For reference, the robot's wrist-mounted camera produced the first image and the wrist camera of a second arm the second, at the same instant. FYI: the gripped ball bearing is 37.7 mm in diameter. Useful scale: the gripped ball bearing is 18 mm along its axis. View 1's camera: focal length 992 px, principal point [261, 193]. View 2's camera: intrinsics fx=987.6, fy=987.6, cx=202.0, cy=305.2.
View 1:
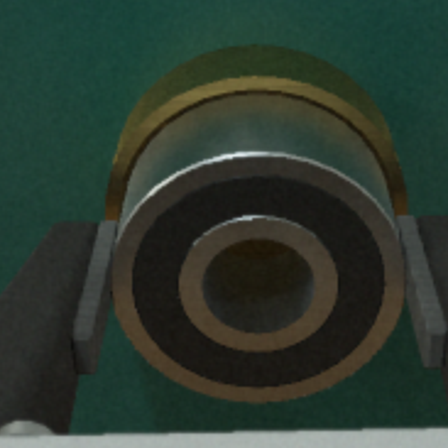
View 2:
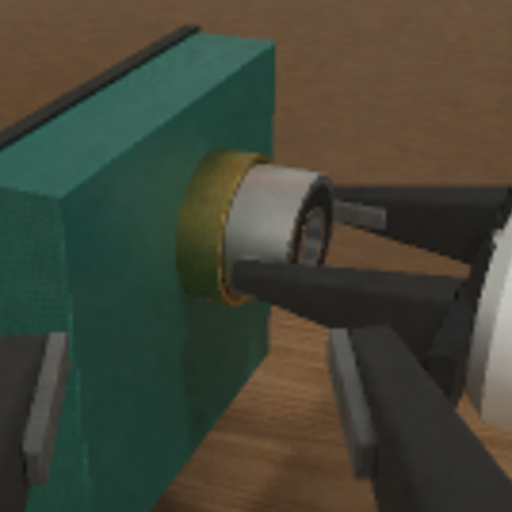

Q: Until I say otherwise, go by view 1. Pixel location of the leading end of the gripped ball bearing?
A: [257, 217]
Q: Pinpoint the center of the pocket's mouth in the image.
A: [256, 218]
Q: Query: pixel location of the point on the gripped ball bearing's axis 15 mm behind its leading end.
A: [258, 273]
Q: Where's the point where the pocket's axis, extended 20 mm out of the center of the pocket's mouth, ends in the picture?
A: [257, 296]
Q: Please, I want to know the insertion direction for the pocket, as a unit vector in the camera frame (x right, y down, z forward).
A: [-0.01, -0.47, 0.88]
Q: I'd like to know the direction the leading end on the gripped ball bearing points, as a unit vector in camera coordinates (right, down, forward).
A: [-0.01, -0.47, 0.88]
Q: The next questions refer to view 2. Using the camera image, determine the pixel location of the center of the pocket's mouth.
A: [250, 231]
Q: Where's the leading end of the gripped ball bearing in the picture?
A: [250, 230]
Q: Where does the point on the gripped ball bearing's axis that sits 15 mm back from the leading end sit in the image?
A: [301, 240]
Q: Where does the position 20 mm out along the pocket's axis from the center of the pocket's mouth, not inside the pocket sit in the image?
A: [317, 244]
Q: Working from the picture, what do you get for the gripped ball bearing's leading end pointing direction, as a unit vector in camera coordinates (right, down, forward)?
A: [-0.90, -0.21, 0.38]
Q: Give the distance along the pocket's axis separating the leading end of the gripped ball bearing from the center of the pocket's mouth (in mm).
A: 0.1 mm
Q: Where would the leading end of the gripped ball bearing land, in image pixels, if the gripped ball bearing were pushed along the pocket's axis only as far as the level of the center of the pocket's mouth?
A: [250, 230]
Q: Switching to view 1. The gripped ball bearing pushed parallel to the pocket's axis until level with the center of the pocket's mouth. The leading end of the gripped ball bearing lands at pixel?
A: [257, 216]
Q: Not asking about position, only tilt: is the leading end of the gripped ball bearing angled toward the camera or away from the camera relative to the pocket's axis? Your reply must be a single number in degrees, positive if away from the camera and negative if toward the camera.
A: 0
